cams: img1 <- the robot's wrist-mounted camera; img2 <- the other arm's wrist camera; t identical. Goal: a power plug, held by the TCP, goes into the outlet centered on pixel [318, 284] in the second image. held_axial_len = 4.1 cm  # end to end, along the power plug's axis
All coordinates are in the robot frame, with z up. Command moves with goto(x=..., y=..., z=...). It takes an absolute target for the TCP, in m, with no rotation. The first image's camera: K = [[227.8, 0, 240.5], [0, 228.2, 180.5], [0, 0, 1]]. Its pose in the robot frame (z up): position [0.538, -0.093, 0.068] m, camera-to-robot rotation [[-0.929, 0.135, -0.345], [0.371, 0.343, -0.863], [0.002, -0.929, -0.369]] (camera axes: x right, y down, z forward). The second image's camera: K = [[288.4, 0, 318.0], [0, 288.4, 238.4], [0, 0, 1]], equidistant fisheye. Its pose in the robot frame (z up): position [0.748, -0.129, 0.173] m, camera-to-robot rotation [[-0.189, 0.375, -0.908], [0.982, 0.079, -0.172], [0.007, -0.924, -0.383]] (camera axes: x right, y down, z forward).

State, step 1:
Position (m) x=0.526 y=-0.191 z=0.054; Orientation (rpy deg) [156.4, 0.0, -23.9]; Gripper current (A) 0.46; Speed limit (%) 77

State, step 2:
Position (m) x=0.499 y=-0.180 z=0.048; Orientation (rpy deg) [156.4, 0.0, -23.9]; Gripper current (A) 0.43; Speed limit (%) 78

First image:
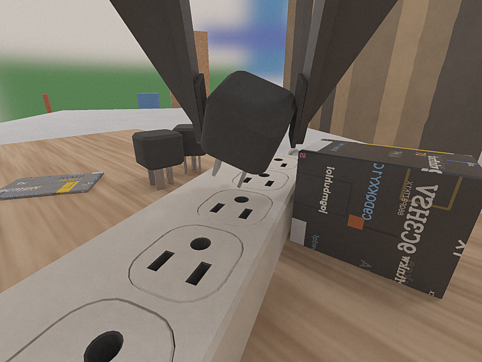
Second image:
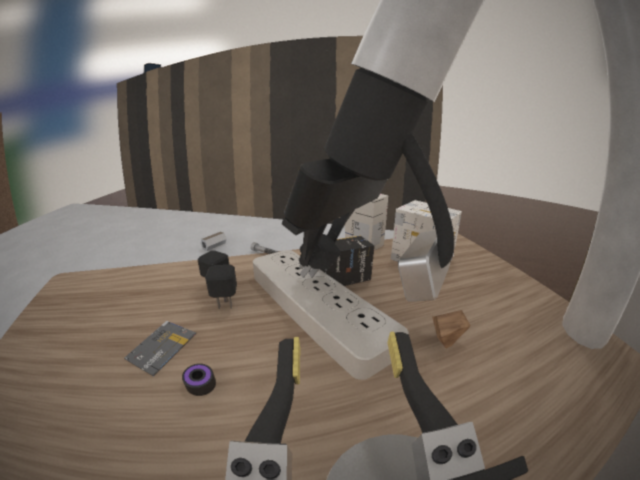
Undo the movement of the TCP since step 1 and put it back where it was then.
goto(x=0.526, y=-0.191, z=0.054)
